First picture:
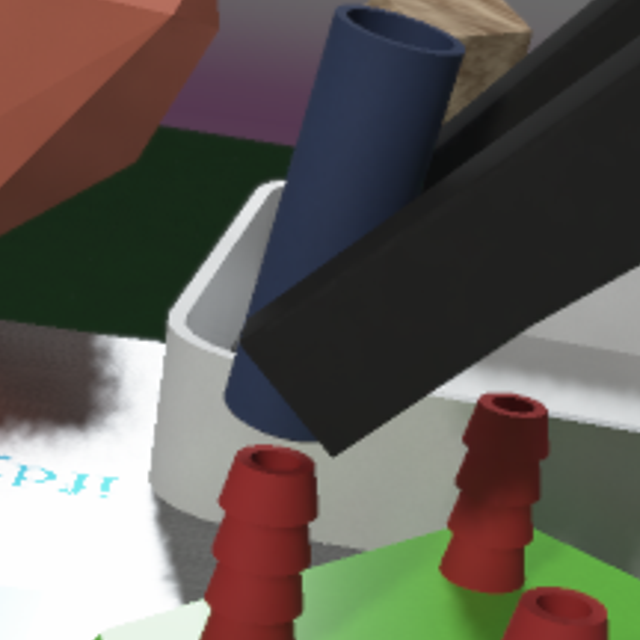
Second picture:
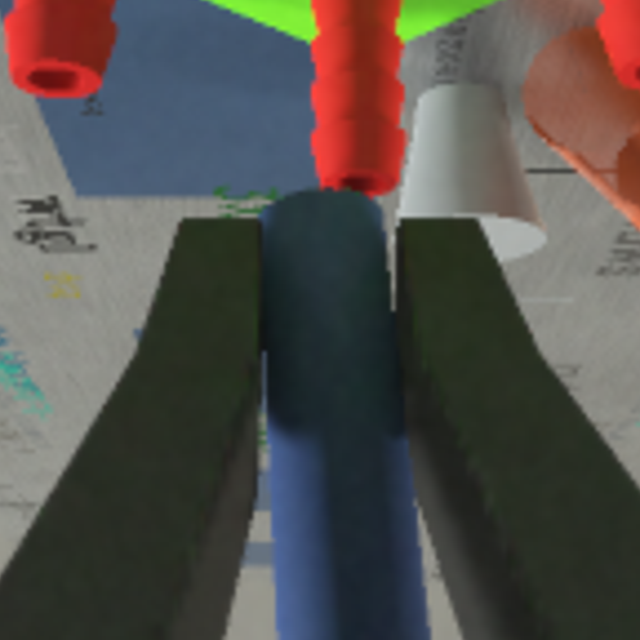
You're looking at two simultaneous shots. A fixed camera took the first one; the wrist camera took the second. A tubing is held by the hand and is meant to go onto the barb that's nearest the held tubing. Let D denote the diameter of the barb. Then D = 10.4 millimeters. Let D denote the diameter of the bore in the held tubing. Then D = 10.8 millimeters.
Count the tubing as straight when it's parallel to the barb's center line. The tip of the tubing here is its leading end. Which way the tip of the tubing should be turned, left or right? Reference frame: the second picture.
It should be turned to the right.
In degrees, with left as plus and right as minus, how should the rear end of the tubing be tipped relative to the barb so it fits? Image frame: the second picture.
+4.2°
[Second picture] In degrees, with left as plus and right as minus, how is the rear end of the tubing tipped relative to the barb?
-4.2°
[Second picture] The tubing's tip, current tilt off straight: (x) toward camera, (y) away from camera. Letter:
y
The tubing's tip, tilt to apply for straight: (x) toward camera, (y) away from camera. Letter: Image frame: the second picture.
x
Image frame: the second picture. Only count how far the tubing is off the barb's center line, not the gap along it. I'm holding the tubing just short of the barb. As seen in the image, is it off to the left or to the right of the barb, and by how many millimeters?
To the left, 4.1 mm
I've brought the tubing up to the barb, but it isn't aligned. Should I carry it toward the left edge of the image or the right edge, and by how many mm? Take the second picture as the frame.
The right edge, 4.1 mm
